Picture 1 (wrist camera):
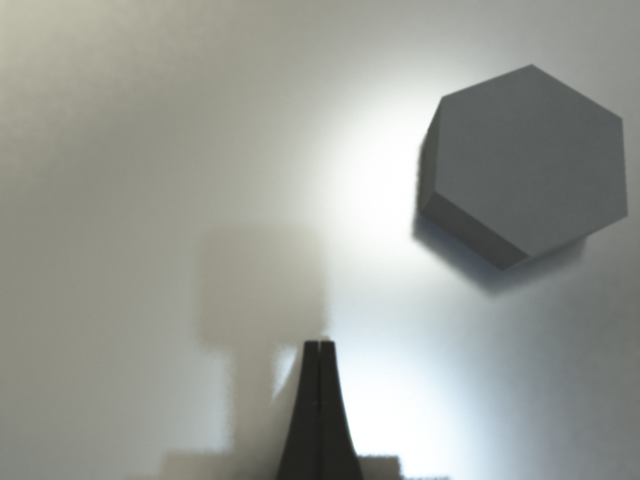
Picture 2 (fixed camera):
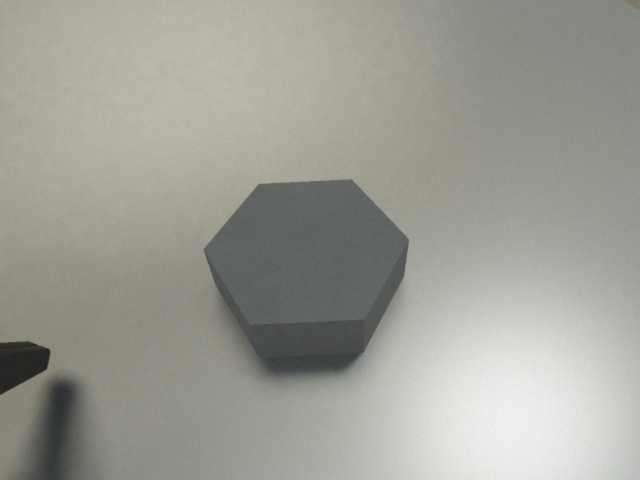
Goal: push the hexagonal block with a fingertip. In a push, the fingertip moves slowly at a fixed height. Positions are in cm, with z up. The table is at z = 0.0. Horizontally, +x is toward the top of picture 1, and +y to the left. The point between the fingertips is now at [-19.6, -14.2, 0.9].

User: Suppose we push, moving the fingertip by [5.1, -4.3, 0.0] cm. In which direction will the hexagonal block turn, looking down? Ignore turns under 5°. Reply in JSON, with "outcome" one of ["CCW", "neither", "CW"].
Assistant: {"outcome": "CW"}

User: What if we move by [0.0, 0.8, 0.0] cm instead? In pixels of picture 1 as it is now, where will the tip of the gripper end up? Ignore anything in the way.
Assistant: [289, 347]
